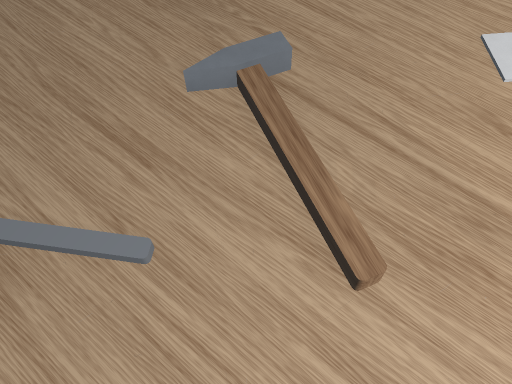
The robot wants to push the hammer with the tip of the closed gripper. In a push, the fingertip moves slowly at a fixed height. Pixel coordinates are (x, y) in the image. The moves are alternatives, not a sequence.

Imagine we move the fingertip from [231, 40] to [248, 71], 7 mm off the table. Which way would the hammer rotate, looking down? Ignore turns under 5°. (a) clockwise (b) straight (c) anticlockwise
b

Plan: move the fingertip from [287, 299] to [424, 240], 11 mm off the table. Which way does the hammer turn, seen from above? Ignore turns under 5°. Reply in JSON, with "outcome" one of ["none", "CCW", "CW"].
{"outcome": "CCW"}

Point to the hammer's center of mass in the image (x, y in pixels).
[252, 73]
